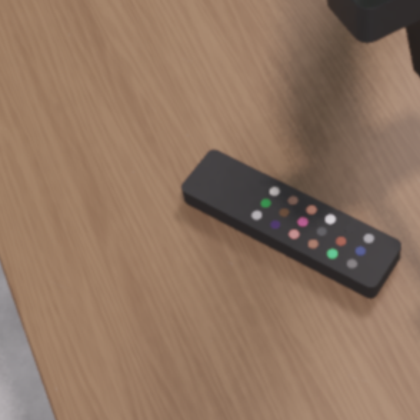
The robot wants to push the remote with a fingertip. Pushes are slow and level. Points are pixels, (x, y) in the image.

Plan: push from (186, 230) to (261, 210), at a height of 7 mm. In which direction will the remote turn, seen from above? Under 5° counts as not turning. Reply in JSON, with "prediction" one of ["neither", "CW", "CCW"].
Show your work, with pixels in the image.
In the image, it goes mostly right.
The center of mass is at (289, 221).
The push's line passes above the center of mass.
Pushing right, above the center of mass, turns it clockwise.
Answer: {"prediction": "CW"}
